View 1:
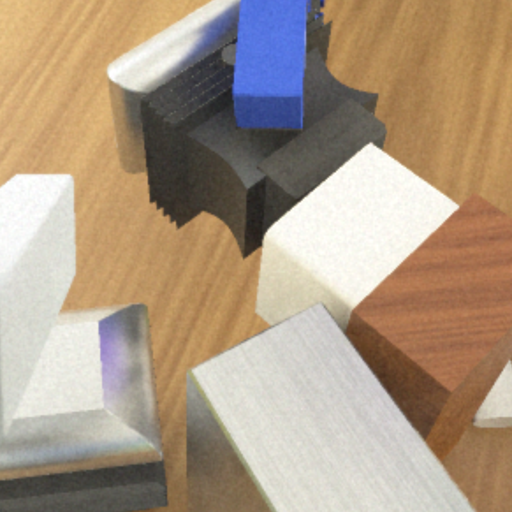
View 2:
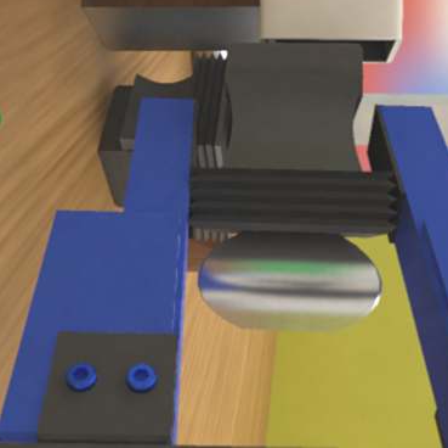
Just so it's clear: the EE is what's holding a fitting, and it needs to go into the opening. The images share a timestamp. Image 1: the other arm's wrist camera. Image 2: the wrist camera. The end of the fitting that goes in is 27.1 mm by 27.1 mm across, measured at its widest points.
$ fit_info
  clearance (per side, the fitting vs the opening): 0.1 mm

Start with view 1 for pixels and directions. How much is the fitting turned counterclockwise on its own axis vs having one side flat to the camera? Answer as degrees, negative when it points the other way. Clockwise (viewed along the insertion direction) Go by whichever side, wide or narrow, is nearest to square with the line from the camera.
30
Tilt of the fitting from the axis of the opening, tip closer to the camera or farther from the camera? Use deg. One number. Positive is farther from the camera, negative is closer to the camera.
-2
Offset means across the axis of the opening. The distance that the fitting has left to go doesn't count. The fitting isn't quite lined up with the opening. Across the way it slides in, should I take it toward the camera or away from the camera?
toward
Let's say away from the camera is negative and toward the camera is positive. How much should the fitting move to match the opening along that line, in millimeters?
+14 mm
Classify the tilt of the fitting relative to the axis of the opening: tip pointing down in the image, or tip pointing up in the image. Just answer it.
Down
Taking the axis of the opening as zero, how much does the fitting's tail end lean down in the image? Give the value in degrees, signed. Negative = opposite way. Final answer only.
-3
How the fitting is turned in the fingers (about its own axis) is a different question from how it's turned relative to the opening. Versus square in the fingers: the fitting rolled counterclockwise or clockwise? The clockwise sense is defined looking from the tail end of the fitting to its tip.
Counterclockwise
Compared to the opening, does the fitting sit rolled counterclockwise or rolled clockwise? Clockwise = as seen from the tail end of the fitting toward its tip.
Clockwise
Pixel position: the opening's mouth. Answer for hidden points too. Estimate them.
(312, 230)
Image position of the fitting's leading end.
(336, 201)
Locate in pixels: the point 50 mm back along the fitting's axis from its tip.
(184, 70)
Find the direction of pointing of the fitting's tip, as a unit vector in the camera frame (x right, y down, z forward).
[0.65, 0.61, -0.46]
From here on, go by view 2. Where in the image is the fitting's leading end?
(295, 58)
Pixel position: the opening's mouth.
(329, 51)
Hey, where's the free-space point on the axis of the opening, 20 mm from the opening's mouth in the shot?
(328, 137)
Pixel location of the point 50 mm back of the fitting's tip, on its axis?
(290, 295)
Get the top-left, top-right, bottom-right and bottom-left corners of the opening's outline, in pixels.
(267, 39), (394, 39), (384, 62), (275, 61)
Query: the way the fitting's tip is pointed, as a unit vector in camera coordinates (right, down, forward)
[0.03, -0.99, 0.16]
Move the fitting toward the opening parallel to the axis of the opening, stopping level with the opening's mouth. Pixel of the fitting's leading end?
(295, 39)
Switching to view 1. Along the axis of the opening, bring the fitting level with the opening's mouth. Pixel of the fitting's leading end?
(351, 212)
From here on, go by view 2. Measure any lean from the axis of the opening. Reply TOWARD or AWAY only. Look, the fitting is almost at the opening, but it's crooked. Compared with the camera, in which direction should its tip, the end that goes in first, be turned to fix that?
TOWARD
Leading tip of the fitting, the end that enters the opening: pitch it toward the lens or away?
Toward the lens
